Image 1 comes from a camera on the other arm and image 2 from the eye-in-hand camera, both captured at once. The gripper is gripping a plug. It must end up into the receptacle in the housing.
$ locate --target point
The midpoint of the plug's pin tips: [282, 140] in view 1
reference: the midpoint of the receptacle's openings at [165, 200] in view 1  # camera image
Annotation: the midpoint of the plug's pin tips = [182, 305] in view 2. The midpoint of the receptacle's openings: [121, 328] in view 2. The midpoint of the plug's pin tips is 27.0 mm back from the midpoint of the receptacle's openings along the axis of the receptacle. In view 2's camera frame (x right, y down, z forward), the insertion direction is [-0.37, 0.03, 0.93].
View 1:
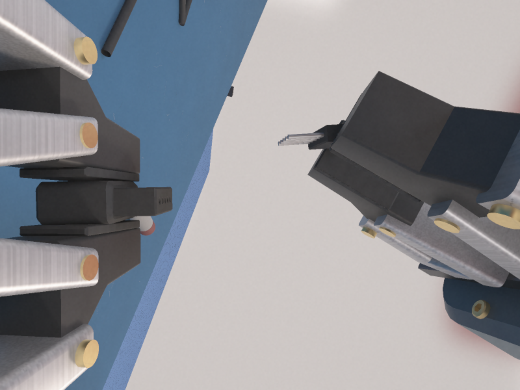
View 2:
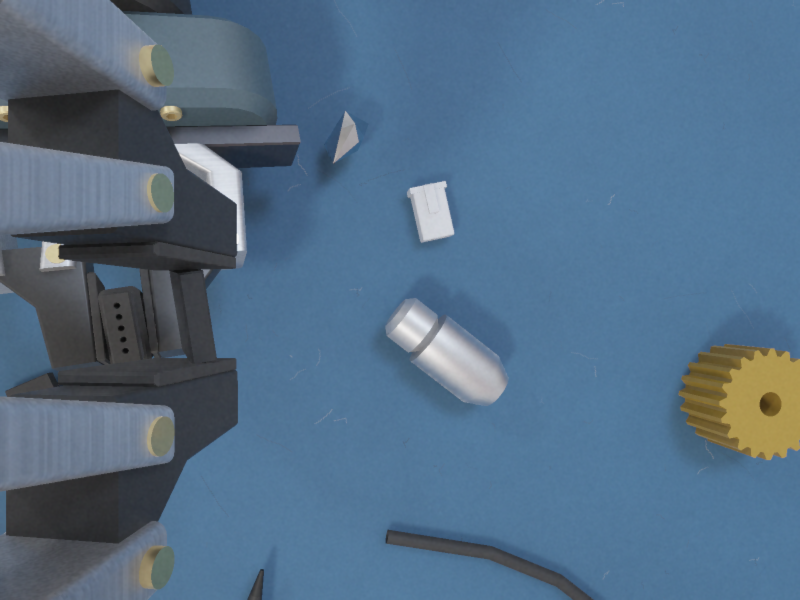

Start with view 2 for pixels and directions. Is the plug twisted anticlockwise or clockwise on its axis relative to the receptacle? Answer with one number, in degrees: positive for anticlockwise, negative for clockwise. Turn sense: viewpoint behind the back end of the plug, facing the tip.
-1

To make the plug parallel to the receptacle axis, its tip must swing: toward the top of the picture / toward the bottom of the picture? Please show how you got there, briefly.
Tip at [182, 305]
20 mm back along its center line: [194, 315]
If it were straight, that would be at [183, 302]
The difference has a component of 13.1 px toward the bottom of the picture
At about 6.59 px/mm, that's 13.1 / 6.59 = 2.0 mm
Its back end leans asin(2.0 / 20) = 6° that way, so its tip points toward the top of the picture
So: Down

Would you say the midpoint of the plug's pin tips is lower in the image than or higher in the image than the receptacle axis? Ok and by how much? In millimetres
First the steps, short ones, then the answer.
Tip at [182, 305], receptacle at [121, 328]
Gap along the axis ≈ 27.0 mm
Pushed straight in, it lands at [181, 307]
Its miss has a component of 20.6 px toward the top of the picture
Scale that way ≈ 4.43 px/mm
Offset = 20.6 / 4.43 = 4.7 mm
So: Higher, 4.7 mm

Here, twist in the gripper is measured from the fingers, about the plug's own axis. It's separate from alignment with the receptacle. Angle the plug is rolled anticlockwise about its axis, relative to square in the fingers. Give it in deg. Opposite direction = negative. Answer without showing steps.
9

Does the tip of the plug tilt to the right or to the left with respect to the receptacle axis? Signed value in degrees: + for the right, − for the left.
-5

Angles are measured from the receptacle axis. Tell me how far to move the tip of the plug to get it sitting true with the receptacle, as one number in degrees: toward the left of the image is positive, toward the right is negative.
-5°
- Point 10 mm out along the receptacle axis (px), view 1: [209, 199]
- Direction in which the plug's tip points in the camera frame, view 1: [-0.99, 0.08, -0.15]
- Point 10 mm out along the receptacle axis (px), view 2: [116, 329]
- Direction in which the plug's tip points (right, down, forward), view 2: [-0.45, -0.07, 0.89]
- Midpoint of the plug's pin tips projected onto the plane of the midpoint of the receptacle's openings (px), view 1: [161, 141]

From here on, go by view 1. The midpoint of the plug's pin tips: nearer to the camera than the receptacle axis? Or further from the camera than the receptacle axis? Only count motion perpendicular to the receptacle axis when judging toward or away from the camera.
Nearer

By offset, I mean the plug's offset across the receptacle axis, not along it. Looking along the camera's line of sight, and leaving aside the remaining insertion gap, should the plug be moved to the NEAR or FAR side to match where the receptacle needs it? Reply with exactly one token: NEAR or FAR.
FAR
